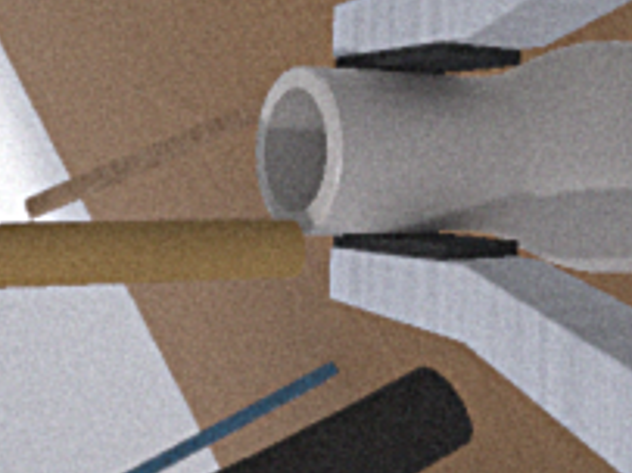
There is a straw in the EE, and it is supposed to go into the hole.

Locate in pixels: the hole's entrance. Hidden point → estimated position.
(293, 150)
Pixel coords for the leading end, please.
(290, 248)
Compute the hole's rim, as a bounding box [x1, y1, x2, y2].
[264, 87, 326, 213]
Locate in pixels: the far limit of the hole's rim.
(264, 153)
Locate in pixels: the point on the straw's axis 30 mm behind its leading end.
(73, 253)
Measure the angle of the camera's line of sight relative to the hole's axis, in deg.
60°
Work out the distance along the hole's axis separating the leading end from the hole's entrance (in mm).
2.4 mm
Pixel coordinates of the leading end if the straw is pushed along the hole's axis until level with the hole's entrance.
(306, 247)
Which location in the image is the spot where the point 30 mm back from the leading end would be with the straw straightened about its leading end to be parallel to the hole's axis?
(73, 253)
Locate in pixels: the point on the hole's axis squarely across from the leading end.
(278, 150)
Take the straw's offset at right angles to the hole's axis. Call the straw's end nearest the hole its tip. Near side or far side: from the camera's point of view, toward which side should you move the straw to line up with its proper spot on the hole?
Far side
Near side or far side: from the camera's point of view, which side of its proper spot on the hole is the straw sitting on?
Near side
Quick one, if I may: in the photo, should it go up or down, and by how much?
Up, 13.3 mm
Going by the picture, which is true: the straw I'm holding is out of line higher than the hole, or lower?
lower
